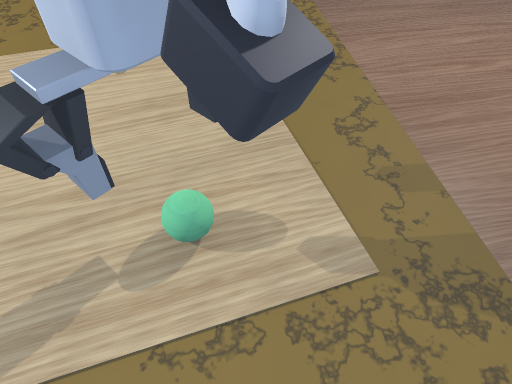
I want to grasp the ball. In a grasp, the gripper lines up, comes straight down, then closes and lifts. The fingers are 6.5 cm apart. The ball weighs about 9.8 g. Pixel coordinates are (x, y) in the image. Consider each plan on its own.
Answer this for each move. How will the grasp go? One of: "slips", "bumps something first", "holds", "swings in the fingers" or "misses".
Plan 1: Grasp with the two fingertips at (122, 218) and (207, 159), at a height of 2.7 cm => slips
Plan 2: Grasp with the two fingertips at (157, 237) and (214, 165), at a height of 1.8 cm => holds
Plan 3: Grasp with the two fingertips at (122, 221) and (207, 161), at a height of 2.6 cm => slips
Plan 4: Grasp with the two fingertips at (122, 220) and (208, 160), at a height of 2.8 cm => slips
